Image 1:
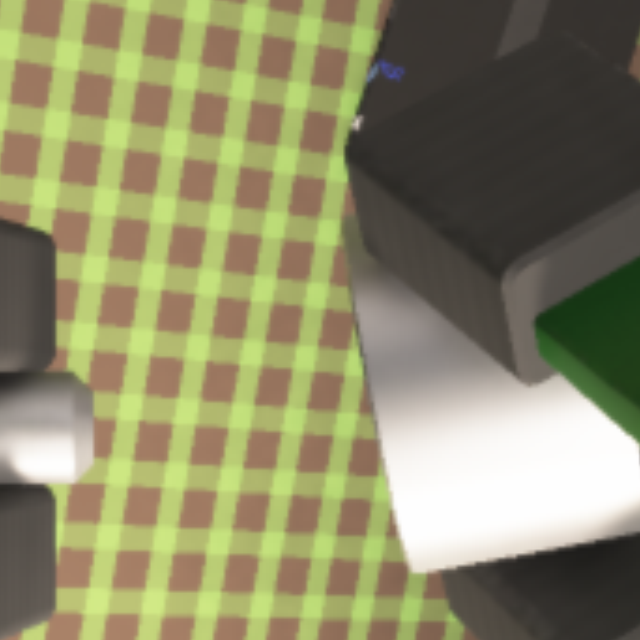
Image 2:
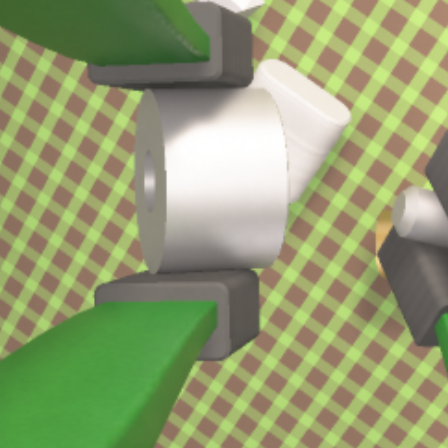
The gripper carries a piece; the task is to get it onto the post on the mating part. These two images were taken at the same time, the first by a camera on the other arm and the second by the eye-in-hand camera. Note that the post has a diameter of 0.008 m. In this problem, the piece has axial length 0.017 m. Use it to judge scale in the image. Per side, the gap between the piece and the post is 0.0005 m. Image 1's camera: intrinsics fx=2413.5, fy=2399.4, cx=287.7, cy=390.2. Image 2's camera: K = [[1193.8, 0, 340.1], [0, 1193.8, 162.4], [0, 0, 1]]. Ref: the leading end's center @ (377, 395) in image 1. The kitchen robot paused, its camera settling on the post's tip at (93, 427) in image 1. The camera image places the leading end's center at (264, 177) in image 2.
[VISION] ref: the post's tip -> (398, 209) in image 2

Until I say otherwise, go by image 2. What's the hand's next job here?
Swing the piece's tail end 15.1° up in the image, pivoting on its leading end. Shift the piece 3 mm toward the camera. Then push it straight on.
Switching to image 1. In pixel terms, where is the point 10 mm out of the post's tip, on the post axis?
(236, 427)
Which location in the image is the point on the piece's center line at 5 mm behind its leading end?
(445, 381)
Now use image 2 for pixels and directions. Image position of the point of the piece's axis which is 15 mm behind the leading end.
(162, 181)
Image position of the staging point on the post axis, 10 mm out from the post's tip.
(336, 193)
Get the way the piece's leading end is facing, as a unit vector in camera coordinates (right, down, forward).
[0.95, -0.03, 0.32]
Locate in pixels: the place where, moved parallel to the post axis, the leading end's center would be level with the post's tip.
(390, 208)
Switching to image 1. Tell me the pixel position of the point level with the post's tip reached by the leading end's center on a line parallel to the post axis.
(93, 395)
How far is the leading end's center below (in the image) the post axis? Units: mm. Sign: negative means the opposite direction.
-2
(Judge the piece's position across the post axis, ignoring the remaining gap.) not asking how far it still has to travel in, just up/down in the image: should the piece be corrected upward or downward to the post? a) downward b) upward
a
